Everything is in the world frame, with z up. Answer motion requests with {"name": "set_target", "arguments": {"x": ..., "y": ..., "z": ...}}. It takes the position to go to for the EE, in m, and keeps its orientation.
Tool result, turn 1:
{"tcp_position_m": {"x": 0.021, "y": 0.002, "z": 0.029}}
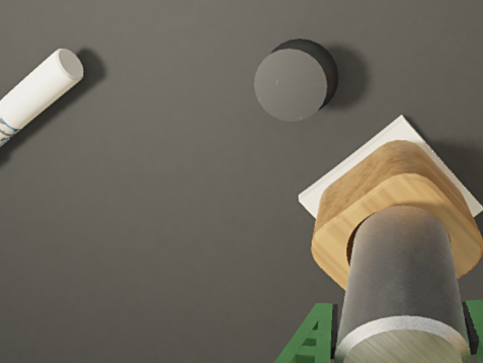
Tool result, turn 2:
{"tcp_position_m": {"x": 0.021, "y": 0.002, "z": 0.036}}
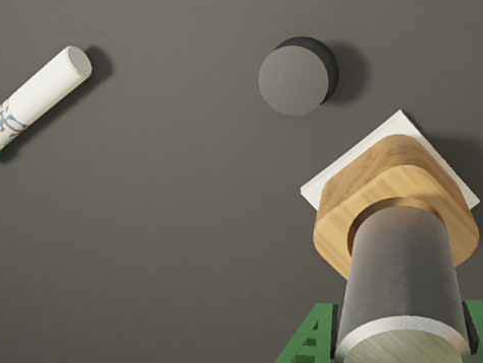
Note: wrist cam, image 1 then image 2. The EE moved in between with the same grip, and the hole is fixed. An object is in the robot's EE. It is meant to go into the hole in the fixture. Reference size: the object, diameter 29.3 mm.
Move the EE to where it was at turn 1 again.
{"name": "set_target", "arguments": {"x": 0.021, "y": 0.002, "z": 0.029}}
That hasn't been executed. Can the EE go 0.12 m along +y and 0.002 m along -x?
{"name": "set_target", "arguments": {"x": 0.019, "y": 0.122, "z": 0.036}}
